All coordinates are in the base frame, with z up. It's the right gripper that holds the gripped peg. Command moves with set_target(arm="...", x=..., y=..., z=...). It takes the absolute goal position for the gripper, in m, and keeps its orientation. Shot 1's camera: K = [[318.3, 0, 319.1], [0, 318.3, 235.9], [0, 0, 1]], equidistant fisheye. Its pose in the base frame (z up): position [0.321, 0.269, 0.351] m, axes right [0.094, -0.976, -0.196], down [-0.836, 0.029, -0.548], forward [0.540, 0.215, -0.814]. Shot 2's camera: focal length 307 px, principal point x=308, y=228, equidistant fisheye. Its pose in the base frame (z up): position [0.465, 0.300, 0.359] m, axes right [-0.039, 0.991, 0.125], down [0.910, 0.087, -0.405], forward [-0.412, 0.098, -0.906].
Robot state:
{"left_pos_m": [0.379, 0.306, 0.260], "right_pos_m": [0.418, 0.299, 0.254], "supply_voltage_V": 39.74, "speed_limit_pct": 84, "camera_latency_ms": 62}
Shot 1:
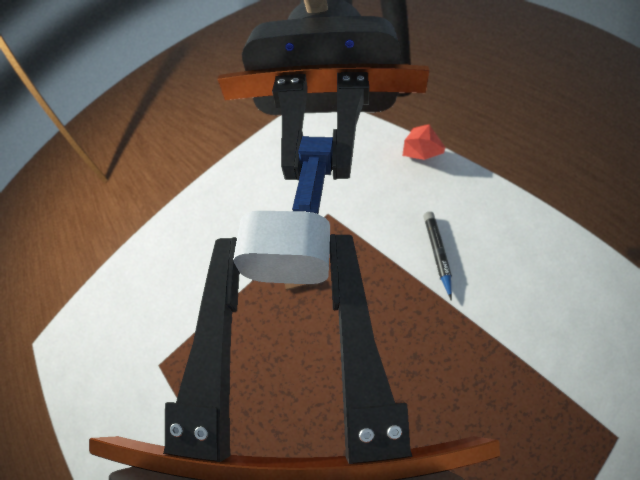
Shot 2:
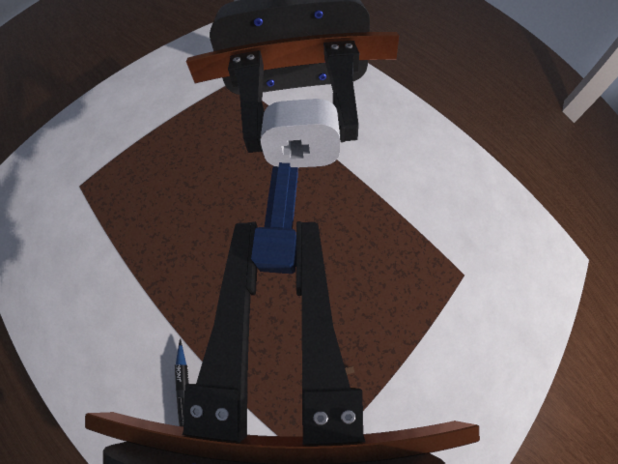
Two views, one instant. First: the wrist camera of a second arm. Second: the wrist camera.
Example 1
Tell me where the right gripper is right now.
[0.418, 0.299, 0.254]
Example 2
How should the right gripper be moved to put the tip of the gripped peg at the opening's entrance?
set_target(arm="right", x=0.409, y=0.302, z=0.256)
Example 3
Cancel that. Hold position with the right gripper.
set_target(arm="right", x=0.418, y=0.299, z=0.254)
